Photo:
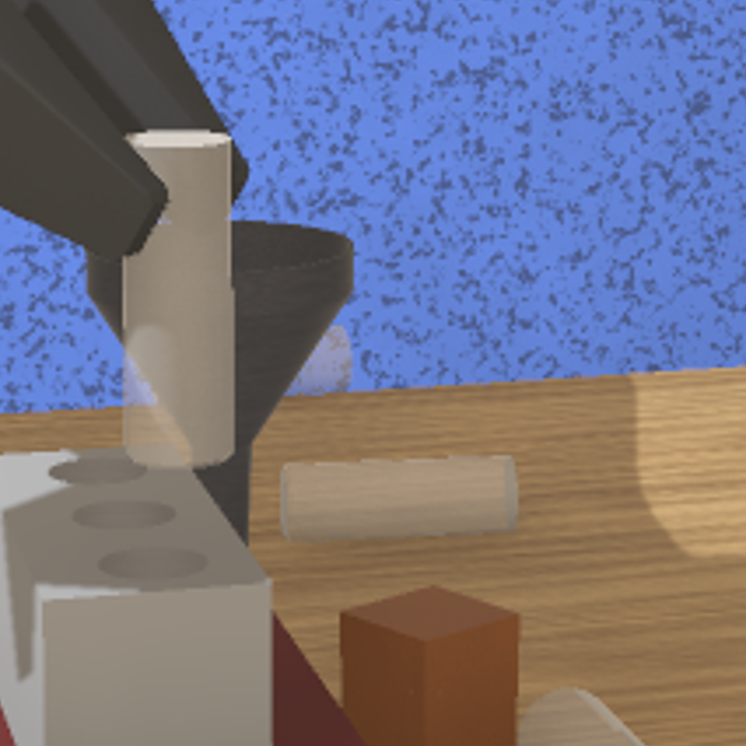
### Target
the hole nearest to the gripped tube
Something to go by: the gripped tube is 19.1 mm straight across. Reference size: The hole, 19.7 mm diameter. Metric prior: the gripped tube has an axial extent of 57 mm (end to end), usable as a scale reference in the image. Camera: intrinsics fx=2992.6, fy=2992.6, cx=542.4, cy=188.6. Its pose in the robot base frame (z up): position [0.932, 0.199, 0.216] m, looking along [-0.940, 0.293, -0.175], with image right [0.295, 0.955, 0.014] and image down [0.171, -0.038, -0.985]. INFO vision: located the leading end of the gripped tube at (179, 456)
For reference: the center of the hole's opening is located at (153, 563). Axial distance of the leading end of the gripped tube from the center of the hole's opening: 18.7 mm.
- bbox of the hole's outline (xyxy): [97, 547, 208, 579]
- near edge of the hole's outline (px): (153, 579)
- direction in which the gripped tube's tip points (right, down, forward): [-0.01, 0.99, 0.17]
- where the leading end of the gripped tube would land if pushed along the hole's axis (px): (180, 557)

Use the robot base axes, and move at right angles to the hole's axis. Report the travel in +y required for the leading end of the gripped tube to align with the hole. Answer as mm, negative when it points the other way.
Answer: -5.2

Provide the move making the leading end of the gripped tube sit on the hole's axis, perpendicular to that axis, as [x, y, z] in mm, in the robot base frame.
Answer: [1.9, -5.2, 0.0]

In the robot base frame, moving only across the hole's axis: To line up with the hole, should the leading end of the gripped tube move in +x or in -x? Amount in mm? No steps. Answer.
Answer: +x, 1.9 mm

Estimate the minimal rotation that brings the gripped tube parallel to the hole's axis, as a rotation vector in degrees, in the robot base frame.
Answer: [0, 0, 0]

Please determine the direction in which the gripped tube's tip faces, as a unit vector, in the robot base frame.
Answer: [0.00, 0.00, -1.00]

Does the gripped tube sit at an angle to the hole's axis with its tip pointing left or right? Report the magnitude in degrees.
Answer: 0 degrees

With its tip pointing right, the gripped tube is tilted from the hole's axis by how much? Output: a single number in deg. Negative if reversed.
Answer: 0
